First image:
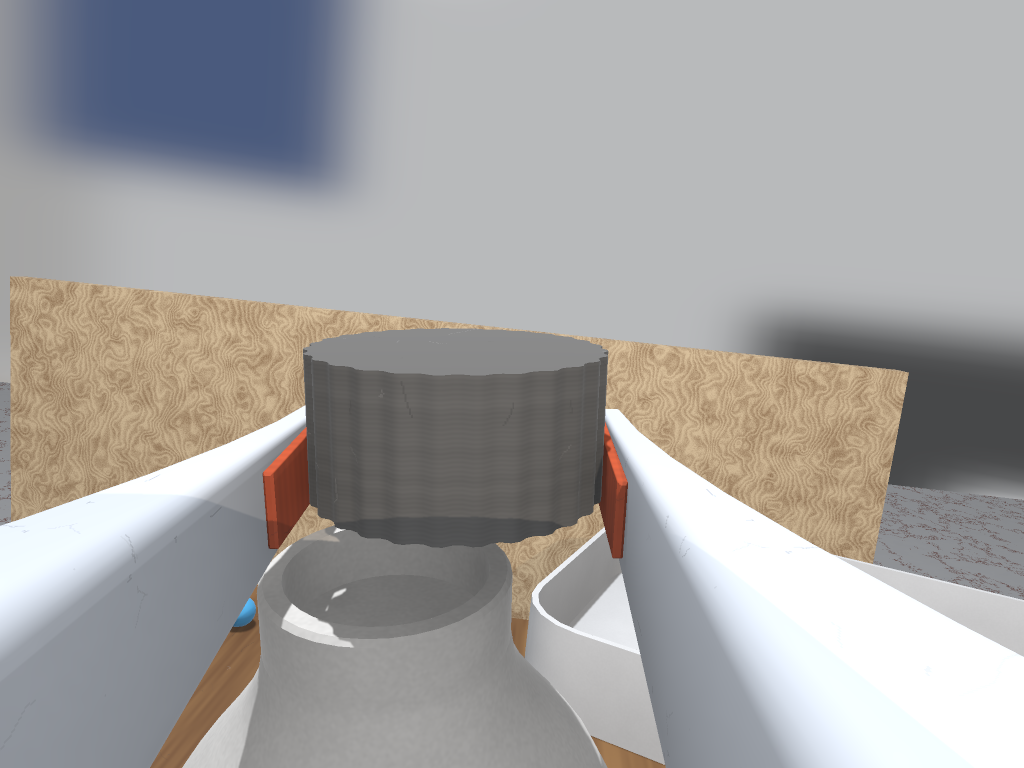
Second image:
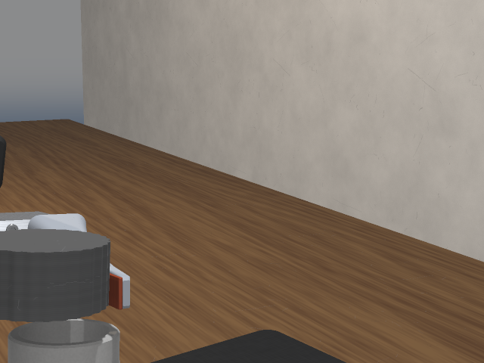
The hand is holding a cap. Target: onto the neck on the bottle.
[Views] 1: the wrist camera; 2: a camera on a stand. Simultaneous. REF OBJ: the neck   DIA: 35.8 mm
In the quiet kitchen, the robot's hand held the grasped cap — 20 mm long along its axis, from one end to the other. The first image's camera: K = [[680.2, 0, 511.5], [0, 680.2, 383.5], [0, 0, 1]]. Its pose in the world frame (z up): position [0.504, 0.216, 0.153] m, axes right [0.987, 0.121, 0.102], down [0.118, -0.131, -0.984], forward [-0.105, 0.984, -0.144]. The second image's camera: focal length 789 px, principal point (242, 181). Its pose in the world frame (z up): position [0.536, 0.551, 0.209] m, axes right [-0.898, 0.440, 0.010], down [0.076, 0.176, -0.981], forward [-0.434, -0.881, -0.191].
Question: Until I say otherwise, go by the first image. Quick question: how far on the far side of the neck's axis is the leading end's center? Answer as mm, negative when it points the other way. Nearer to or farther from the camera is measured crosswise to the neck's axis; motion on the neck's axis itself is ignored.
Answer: 3.3
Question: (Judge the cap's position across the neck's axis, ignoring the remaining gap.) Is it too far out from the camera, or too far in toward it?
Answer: Too far out from the camera, 3.3 mm.
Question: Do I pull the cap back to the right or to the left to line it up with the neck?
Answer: left
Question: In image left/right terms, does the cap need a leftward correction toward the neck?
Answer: Yes
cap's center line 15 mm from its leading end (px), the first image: (458, 385)
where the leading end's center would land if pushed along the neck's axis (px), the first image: (457, 553)
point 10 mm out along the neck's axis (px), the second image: (64, 301)
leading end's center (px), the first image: (457, 484)
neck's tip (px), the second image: (64, 331)
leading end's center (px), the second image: (41, 303)
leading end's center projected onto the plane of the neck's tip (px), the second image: (41, 338)
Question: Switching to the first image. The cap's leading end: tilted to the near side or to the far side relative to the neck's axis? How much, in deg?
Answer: 2° to the near side
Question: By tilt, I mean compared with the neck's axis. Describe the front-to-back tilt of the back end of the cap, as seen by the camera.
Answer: Leaning away from the camera
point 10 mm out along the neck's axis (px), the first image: (387, 502)
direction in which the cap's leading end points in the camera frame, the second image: [-0.05, 0.99, 0.10]
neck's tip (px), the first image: (388, 567)
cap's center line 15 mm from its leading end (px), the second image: (42, 257)
